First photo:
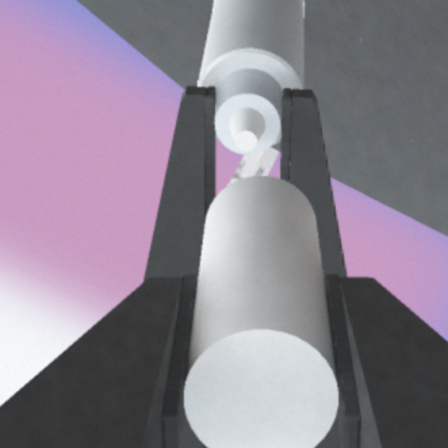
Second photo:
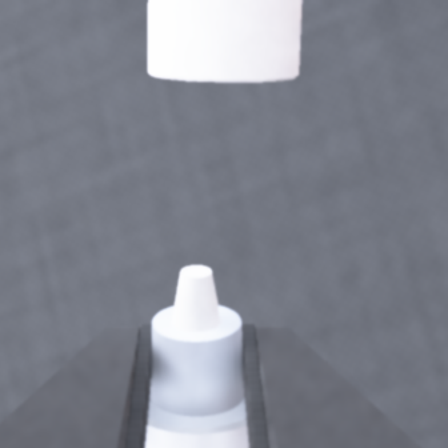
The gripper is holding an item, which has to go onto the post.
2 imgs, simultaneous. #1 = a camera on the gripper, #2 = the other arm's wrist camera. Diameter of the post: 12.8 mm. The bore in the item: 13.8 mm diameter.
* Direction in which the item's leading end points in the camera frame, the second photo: [-0.02, 0.95, 0.32]
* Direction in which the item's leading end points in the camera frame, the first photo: [0.00, -0.42, 0.91]
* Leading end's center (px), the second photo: (223, 75)
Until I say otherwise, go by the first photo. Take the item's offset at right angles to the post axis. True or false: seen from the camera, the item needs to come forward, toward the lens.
True
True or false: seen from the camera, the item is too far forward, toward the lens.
False
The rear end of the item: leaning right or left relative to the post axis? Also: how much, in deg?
1° right
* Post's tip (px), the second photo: (196, 271)
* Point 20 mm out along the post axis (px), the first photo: (240, 194)
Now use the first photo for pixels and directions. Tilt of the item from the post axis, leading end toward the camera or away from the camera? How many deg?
9° away
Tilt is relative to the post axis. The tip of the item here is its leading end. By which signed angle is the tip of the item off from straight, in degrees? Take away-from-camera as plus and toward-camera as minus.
+9°
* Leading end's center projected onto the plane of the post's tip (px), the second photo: (223, 280)
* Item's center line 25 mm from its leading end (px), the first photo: (261, 292)
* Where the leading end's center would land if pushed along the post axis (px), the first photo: (265, 157)
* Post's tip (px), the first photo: (245, 141)
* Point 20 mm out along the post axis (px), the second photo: (194, 115)
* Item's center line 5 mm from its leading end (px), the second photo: (224, 30)
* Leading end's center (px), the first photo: (260, 228)
